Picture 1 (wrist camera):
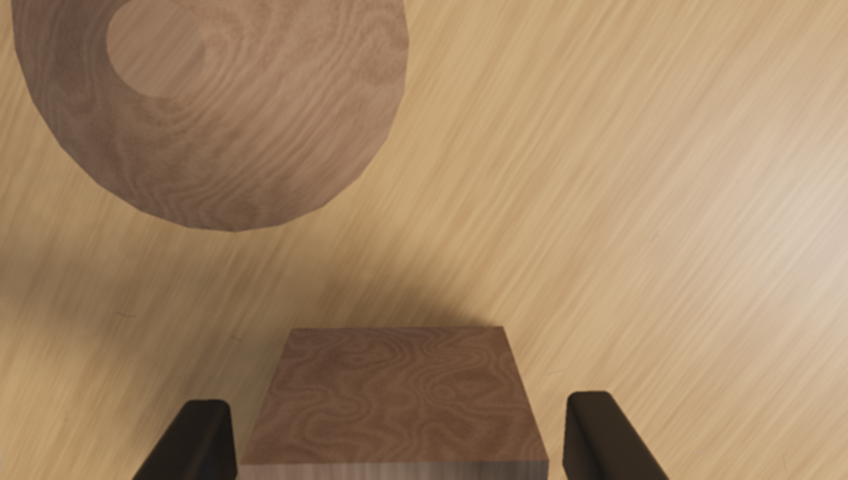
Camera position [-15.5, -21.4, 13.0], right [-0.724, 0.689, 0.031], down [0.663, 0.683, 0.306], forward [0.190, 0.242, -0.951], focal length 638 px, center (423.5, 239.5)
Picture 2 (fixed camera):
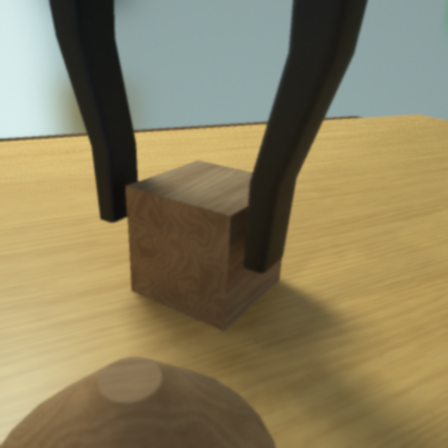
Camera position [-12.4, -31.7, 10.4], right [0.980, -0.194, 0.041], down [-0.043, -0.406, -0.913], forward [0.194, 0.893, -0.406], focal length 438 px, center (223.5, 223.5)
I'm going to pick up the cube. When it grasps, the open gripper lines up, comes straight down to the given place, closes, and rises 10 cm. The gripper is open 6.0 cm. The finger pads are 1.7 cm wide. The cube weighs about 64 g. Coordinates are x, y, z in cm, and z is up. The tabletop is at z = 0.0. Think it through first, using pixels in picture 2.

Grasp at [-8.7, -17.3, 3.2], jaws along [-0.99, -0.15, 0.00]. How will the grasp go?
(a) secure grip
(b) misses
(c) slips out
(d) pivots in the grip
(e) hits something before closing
Open fingertips: [160, 247] and [308, 229]
Their height above the table: 3.2 cm
Way in: clear.
The fingers overlap it by 1.5 cm from their tips.
They meet a corner or a slope.
That's too steep for friction to hold.
Answer: c
